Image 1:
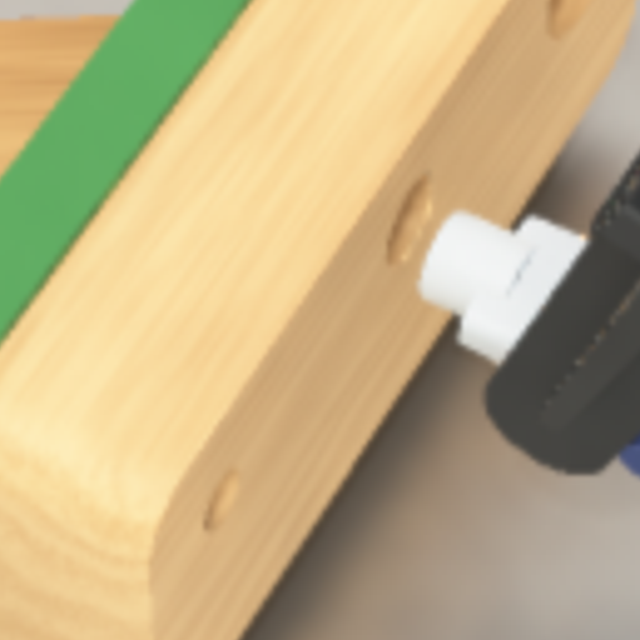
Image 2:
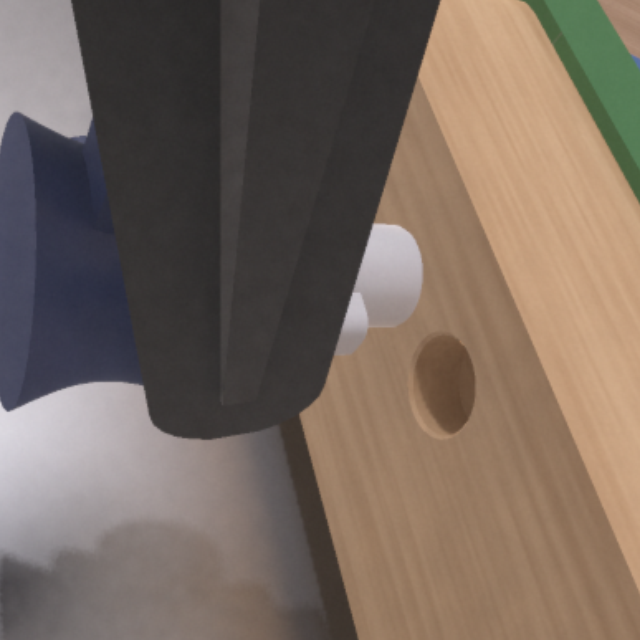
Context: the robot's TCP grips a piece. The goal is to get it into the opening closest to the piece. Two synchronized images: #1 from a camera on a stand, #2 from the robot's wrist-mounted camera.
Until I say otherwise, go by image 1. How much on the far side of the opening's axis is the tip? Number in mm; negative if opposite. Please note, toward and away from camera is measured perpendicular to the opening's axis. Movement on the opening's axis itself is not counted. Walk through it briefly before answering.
Image 1: tip at (441, 253), opening at (410, 221)
Image 2: tip at (394, 276), opening at (440, 385)
Let g be the gap along the axis, d the offset away from image 1's camera, and s the offset downward in image 1
s ≈ 1.9 mm
In image 1 it looks 4.5 mm out along the axis: 0.96 g + 0.29 d = 4.5
In image 2 it looks -11.1 mm across the axis (down is positive): 0.89 d - 0.45 s = -11.1
Solving: g = 8.2 mm, d = -11.5 mm
=> -11.5

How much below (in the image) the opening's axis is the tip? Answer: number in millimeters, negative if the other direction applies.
1.9
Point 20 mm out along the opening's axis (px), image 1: (567, 289)
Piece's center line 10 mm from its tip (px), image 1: (521, 291)
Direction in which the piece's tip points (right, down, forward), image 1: [-0.88, -0.38, 0.29]
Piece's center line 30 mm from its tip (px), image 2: (112, 266)
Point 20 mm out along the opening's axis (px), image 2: (277, 383)
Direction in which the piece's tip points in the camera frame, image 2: [0.93, 0.02, 0.36]
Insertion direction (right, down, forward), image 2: [0.92, 0.04, 0.39]
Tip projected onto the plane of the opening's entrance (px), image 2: (459, 280)
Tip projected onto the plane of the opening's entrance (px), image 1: (376, 225)
